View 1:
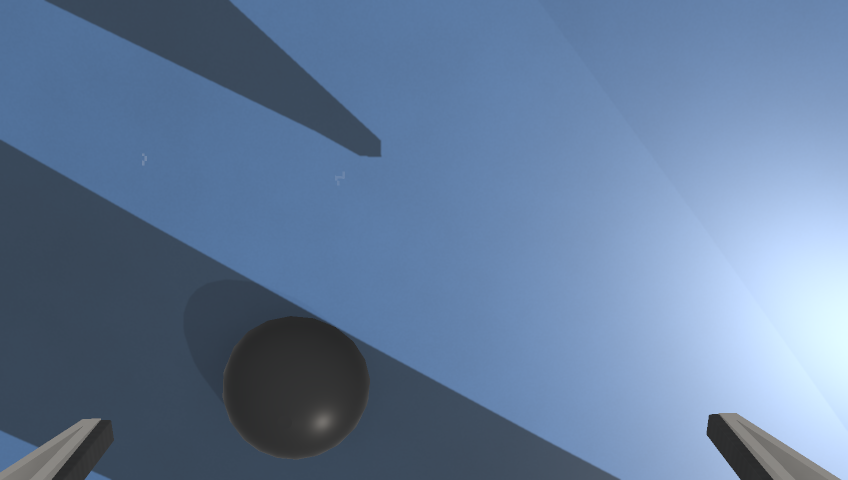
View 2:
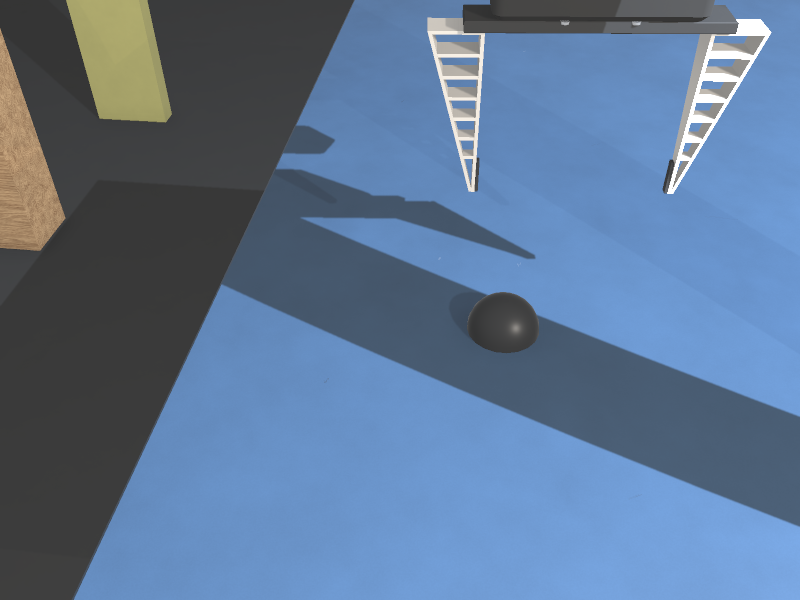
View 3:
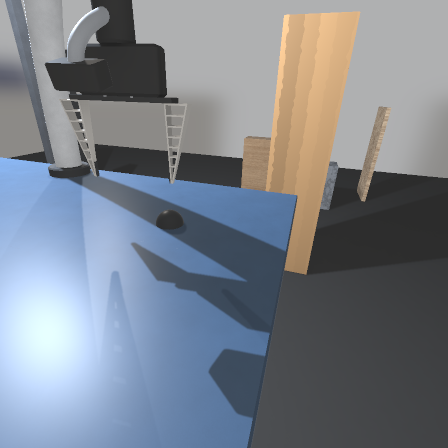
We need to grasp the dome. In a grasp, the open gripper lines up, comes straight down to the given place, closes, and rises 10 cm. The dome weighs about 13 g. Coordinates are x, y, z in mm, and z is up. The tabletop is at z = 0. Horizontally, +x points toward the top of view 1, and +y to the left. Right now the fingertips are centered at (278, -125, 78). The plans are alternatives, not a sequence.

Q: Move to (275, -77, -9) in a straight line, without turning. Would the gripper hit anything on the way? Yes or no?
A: Yes

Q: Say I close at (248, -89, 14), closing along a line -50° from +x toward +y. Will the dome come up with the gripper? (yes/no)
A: no

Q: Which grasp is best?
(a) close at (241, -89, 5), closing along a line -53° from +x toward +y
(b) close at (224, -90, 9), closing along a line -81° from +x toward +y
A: (a)

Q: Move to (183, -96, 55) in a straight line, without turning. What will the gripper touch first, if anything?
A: Nothing

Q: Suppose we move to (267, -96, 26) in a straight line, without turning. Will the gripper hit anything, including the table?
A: No.
